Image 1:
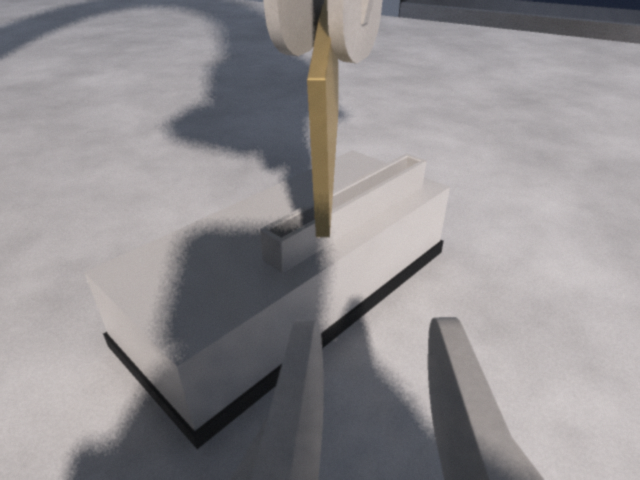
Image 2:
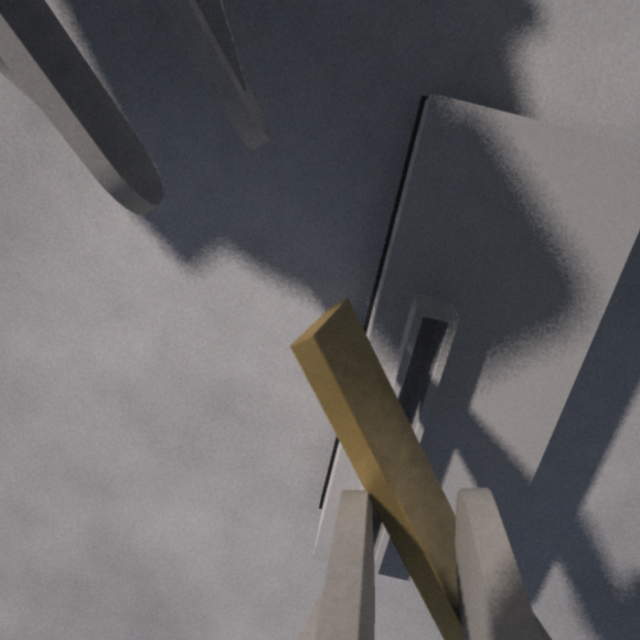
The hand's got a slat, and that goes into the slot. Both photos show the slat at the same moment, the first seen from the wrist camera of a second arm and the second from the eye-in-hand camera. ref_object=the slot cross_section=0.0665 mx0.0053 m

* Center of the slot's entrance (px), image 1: [353, 190]
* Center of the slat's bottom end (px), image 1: [329, 162]
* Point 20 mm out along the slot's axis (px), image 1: [356, 129]
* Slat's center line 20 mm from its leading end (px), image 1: [327, 96]
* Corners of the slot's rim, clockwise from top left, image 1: [268, 229], [407, 156], [419, 160], [281, 236]
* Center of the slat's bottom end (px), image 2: [413, 449]
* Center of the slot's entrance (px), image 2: [393, 458]
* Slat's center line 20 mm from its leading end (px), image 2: [413, 494]
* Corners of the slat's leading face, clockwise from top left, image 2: [332, 305], [348, 297], [486, 578], [471, 583]
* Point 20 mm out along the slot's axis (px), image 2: [393, 511]
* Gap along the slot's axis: 12.7 mm
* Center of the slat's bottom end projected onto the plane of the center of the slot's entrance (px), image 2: [411, 420]
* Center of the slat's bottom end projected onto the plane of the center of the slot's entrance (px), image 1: [328, 200]
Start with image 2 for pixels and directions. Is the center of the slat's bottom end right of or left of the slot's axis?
Right
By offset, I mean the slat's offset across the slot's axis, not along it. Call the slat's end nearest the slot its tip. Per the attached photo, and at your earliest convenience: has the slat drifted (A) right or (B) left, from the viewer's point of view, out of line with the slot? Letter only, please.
A
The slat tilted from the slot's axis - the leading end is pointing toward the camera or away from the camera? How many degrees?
Away, 8°
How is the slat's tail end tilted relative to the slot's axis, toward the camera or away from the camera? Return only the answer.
Toward
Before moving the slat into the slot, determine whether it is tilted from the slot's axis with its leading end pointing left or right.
Right
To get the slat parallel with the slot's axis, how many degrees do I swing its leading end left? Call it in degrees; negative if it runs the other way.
2
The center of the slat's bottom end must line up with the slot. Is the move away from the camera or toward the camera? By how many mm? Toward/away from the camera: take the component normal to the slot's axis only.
Away, 9.4 mm
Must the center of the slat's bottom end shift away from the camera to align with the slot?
Yes
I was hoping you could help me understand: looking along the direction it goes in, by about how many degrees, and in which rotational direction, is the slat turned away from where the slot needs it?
40° counterclockwise
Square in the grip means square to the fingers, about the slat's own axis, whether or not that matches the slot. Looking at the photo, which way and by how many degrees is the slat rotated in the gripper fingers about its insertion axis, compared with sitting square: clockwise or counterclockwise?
counterclockwise, 24°
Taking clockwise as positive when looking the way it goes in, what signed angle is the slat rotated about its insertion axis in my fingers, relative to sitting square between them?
-24°
